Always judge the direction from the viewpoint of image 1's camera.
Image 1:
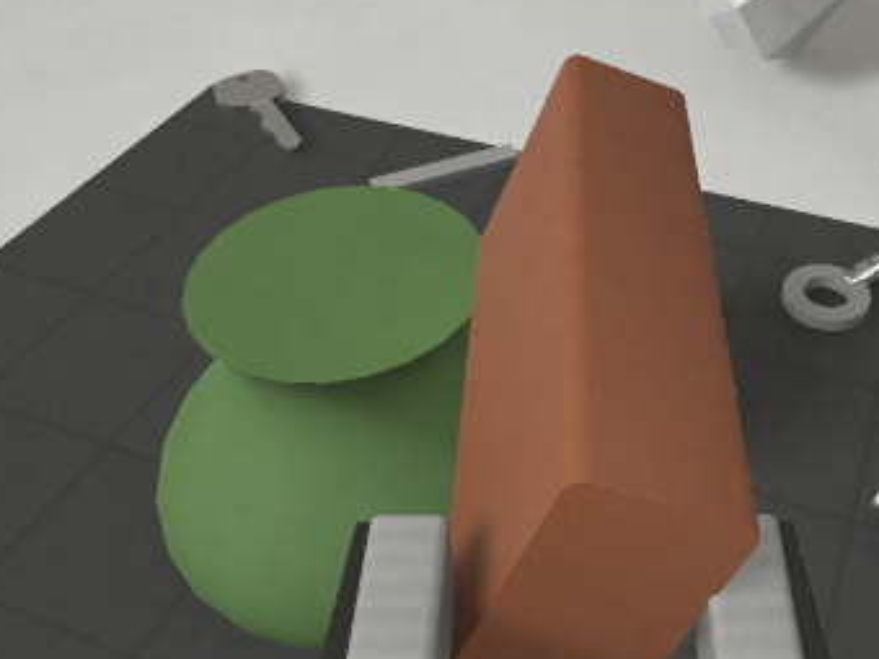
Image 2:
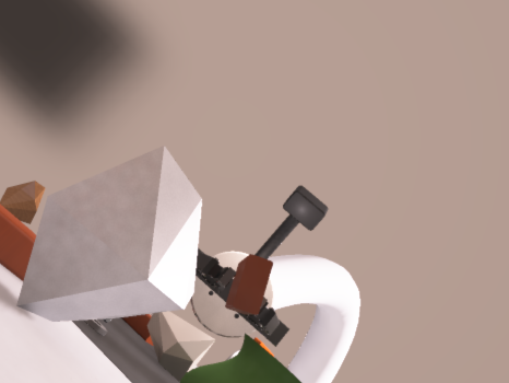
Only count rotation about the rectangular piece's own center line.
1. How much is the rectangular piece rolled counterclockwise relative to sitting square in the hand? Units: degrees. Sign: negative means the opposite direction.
-23

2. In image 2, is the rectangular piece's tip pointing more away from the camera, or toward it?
toward

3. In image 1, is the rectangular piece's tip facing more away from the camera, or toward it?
away
